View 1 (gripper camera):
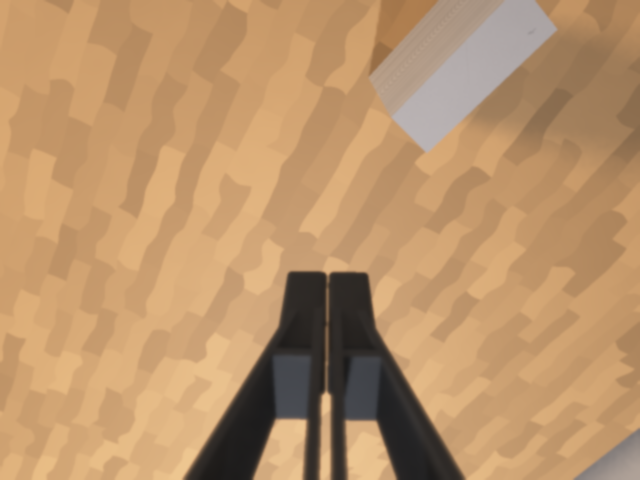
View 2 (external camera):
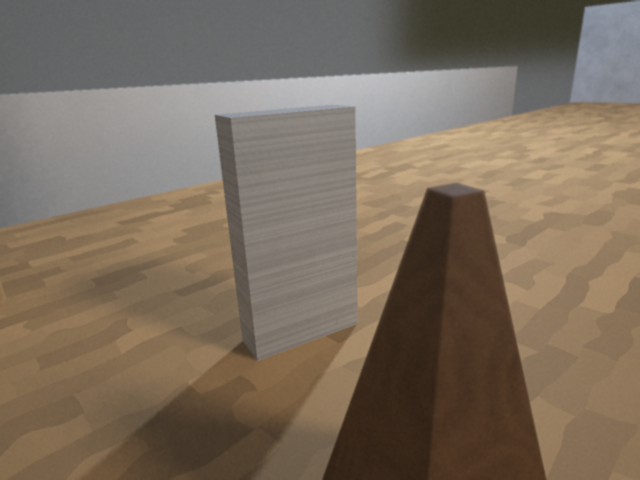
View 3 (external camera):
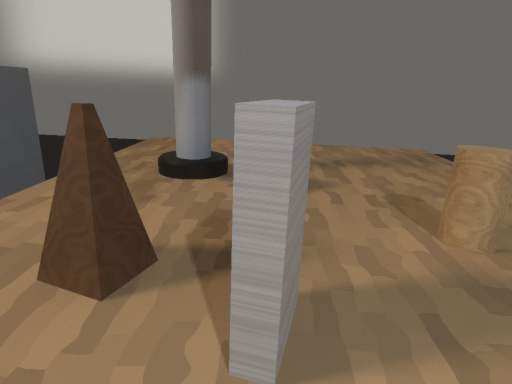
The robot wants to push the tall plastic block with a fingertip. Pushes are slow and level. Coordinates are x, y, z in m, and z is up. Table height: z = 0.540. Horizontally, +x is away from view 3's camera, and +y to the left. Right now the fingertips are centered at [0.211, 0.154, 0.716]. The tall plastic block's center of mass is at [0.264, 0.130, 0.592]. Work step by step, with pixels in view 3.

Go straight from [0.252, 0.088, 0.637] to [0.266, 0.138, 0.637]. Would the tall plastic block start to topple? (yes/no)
Center of mass: [274, 231]
Path: [406, 127] to [260, 118]
The push is 0.097 m up, and the edge of the base is 0.009 m past the center of mass.
Tipping takes table friction over about 0.1, and most tables have more.
Answer: yes
